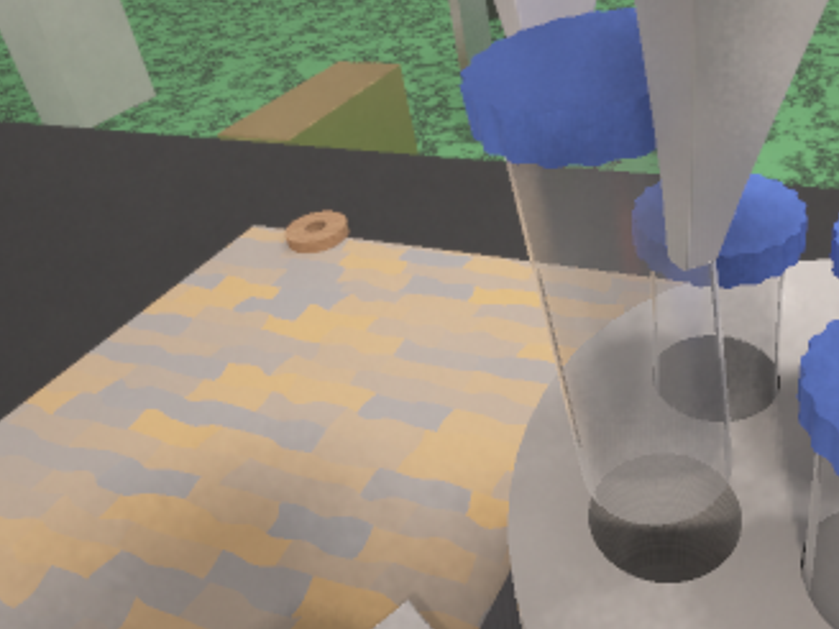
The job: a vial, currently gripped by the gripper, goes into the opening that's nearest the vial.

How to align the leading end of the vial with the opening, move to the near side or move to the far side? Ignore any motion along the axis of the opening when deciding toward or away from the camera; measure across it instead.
near side
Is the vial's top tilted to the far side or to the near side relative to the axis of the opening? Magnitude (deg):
near side, 2 degrees
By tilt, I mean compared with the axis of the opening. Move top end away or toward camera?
away
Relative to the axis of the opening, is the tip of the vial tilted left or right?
right
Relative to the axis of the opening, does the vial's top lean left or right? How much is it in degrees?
left, 5 degrees
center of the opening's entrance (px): [664, 512]
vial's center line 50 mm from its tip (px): [622, 251]
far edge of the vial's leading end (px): [654, 410]
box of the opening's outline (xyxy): [588, 453, 741, 583]
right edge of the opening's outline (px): [741, 513]
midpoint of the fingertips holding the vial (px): [615, 203]
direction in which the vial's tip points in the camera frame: [0.17, 0.84, 0.52]
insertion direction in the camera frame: [0.09, 0.87, 0.49]
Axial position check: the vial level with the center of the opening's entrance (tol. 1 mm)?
no
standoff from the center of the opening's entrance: 12.2 mm
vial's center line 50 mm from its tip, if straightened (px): [647, 242]
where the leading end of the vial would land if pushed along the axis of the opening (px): [658, 504]
